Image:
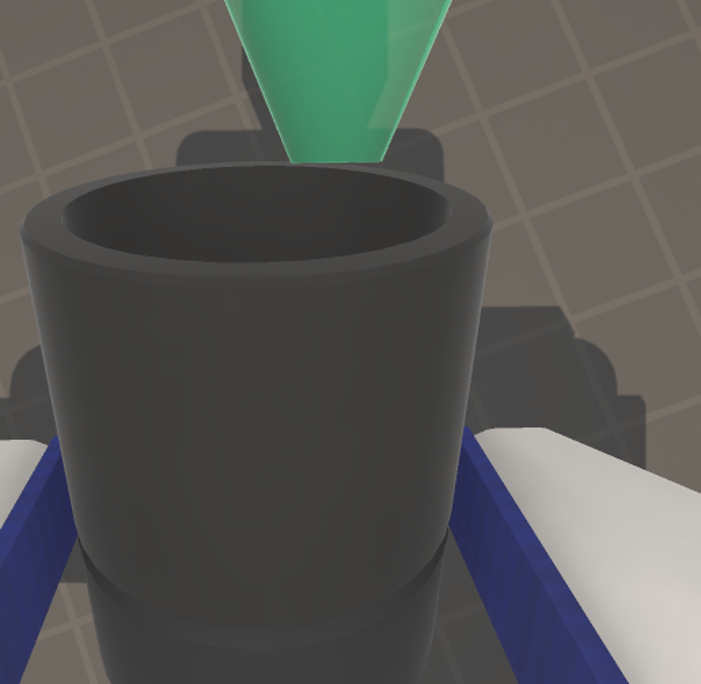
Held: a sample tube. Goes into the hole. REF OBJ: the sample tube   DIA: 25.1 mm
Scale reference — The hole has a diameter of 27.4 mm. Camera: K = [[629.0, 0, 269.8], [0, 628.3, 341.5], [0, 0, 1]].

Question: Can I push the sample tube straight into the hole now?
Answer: No. Tilt the sample tube's back end 10° to the near side, pivoting on its leading end. Shift the sample tube 5.6 mm left. Then guide it straight in.
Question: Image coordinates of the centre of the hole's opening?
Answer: (257, 201)
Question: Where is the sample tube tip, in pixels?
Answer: (336, 162)
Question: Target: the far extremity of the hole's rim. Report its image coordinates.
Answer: (265, 165)
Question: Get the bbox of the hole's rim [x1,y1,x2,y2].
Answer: [62, 165, 450, 262]
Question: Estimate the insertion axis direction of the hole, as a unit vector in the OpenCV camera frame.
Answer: [0.01, 0.90, 0.44]
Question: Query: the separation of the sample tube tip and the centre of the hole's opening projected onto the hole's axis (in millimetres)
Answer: 2.8 mm
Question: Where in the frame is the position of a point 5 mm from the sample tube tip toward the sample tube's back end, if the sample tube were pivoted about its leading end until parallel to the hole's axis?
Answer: (338, 85)
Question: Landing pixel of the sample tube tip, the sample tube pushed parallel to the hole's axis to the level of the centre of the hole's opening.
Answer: (334, 202)
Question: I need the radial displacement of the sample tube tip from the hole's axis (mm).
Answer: 5.6 mm
